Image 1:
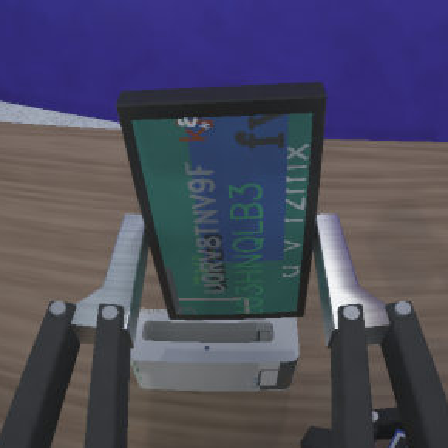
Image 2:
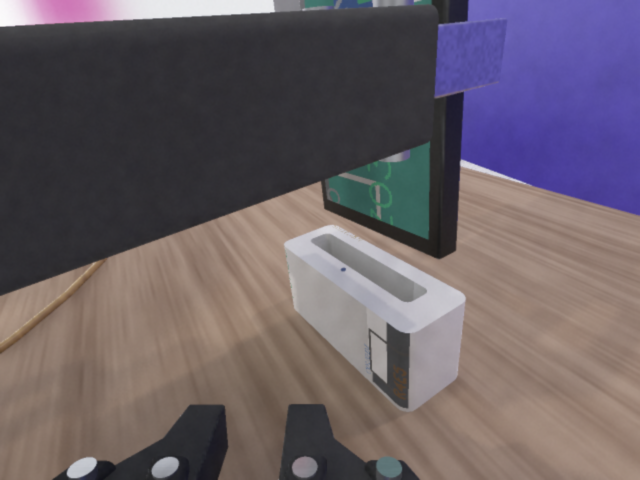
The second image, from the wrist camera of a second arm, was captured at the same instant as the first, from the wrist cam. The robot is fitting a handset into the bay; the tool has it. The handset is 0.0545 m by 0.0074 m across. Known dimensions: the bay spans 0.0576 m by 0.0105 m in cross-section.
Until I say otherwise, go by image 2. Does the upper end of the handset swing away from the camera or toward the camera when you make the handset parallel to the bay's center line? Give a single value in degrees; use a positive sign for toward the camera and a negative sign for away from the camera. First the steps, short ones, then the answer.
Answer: If it were straight, the handset would be seen about 64° from end-on
It's seen about 65° from end-on
Its upper end leans 65 - 64 = 1° away from the camera, so its tip points toward the camera
Answer: 1
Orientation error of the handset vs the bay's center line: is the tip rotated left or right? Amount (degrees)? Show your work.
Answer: Tip at (379, 227)
50 mm back along its center line: (370, 54)
If it were straight, that would be at (375, 54)
The difference has a component of 4.8 px left
At about 3.89 px/mm, that's 4.8 / 3.89 = 1.2 mm
Its upper end leans asin(1.2 / 50) = 1° that way, so its tip points right
Answer: right, 1°
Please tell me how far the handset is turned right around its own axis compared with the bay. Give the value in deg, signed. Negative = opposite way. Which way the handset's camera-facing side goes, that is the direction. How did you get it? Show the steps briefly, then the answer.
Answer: Across its tip, its midline runs from (371, 230) to (387, 223)
Matched to the bay, that would run from (371, 230) to (387, 223)
So it's rolled about 0°
Answer: 0
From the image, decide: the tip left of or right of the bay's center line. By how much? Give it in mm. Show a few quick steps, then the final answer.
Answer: Tip at (379, 227), bay at (360, 262)
Gap along the axis ≈ 19.5 mm
Pushed straight in, it lands at (380, 277)
Its miss has a component of 19.4 px right
Scale that way ≈ 2.81 px/mm
Offset = 19.4 / 2.81 = 6.9 mm
Answer: right, 6.9 mm
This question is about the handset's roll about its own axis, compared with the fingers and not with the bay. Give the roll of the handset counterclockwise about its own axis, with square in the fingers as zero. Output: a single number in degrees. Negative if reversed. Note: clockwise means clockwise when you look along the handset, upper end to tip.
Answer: 0
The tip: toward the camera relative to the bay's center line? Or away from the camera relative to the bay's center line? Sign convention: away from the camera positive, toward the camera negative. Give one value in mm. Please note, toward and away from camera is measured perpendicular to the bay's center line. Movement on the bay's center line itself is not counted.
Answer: -10.5
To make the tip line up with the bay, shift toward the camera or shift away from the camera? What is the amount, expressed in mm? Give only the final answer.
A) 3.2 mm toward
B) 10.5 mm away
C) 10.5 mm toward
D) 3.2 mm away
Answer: B
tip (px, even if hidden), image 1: (236, 312)
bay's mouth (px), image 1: (207, 332)
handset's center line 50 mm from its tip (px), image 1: (230, 234)
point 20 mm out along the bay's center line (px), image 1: (205, 309)
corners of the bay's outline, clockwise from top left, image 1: (144, 320), (273, 321), (274, 341), (141, 340)
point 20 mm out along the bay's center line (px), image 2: (358, 213)
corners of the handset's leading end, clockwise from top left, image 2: (324, 209), (338, 204), (455, 251), (439, 259)
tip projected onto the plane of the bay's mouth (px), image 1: (236, 335)
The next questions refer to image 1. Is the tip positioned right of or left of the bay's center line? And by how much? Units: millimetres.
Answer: right, 12.4 mm
